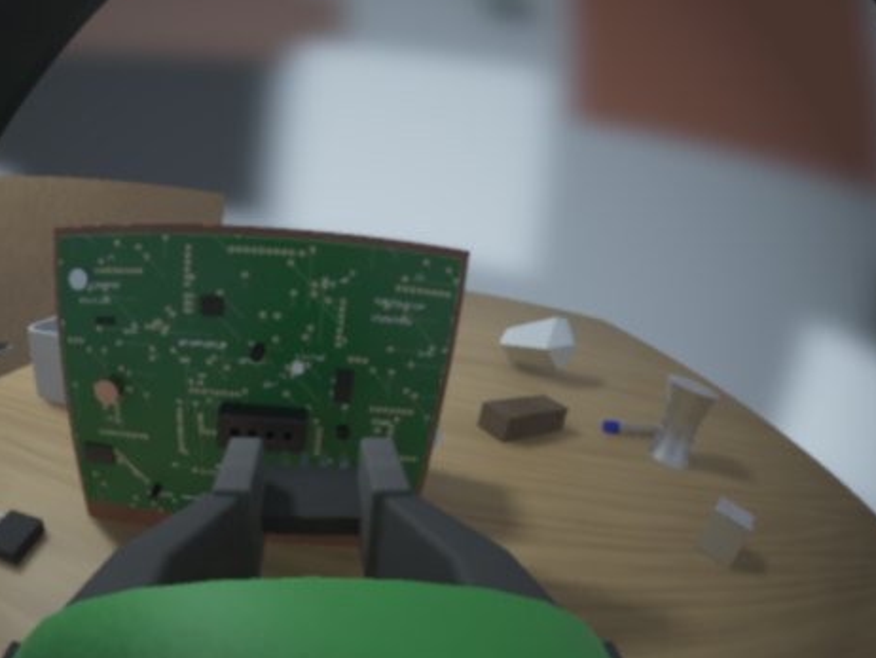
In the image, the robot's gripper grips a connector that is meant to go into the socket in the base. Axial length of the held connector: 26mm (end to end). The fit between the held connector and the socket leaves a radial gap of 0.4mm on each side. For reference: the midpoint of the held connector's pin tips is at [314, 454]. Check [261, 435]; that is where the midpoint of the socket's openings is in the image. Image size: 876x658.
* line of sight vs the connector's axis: 37.5 degrees
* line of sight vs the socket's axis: 28.9 degrees
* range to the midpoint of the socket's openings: 12.2 cm
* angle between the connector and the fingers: 8.5 degrees
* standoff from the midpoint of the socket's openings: 10.7 mm
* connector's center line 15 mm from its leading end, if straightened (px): [314, 487]
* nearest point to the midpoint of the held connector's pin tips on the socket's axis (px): [256, 454]
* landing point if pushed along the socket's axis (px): [314, 435]
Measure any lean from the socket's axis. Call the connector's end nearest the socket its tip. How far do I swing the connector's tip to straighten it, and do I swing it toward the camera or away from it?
7.1°, away from the camera
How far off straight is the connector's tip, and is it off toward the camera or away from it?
7.1°, toward the camera
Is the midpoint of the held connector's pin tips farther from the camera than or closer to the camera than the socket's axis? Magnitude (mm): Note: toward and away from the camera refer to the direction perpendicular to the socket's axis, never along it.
2.0 mm closer
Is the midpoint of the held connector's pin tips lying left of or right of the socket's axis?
right
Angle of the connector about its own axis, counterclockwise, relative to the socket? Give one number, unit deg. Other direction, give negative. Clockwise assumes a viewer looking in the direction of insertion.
4.9
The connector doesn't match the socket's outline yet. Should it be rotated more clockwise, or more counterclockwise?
It should be rotated more clockwise.
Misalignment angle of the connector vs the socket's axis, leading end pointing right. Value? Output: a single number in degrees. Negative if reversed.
1.1
